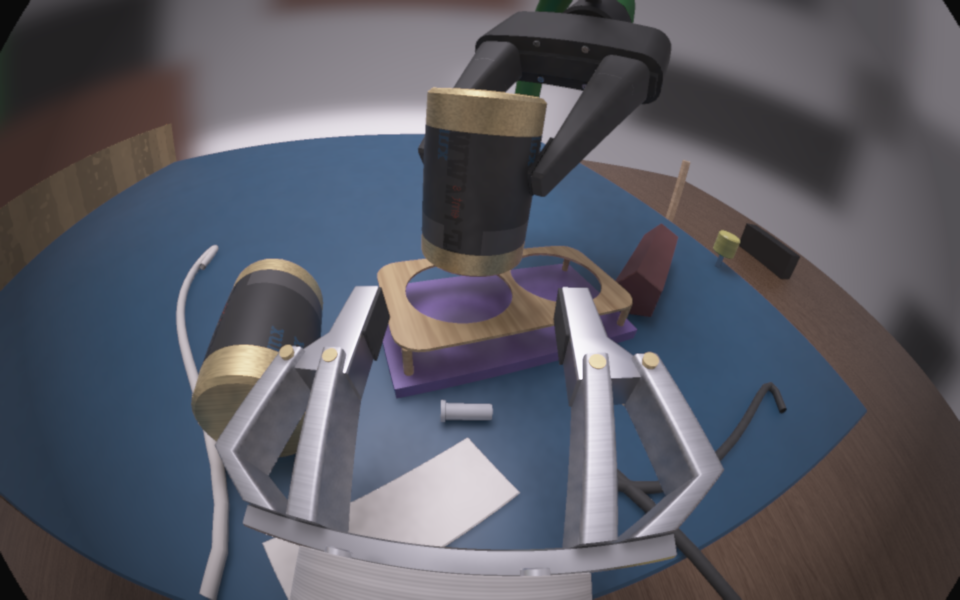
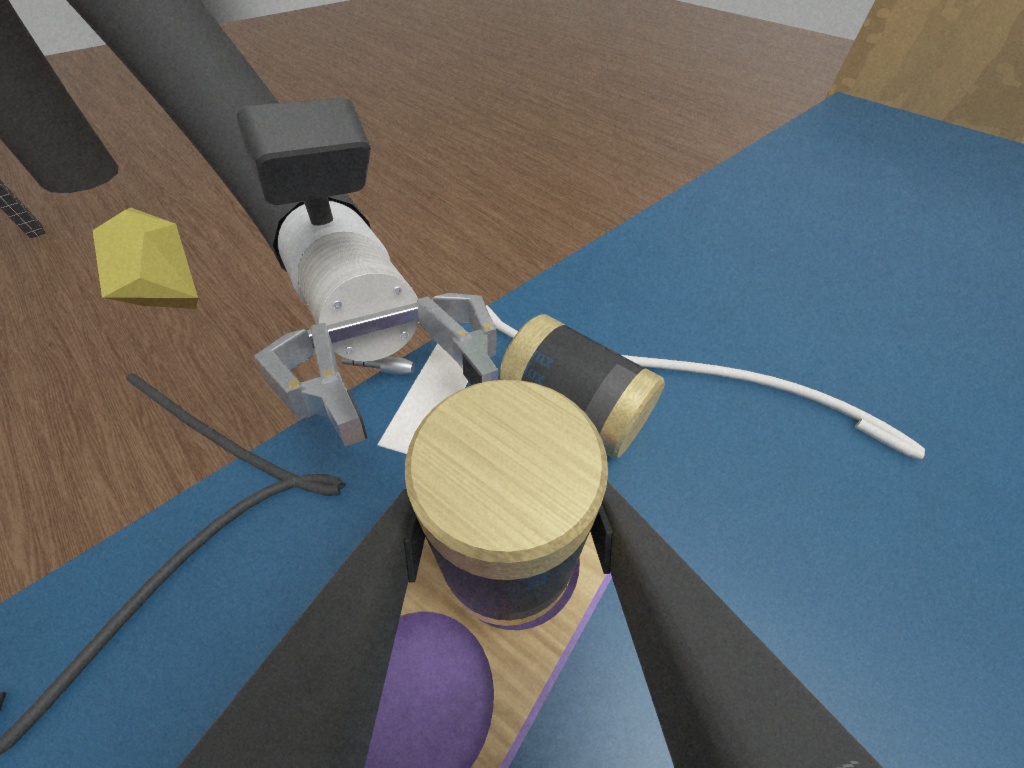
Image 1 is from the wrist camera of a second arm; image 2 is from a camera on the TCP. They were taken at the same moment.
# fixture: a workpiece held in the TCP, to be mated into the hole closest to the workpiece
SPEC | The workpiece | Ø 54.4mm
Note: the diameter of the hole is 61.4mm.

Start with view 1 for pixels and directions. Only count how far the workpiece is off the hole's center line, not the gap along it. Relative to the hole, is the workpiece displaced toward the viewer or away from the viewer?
Away from the viewer

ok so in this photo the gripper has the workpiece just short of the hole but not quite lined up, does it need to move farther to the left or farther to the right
farther to the left

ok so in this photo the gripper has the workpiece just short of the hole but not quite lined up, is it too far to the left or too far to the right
too far to the right

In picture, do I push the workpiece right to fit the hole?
No
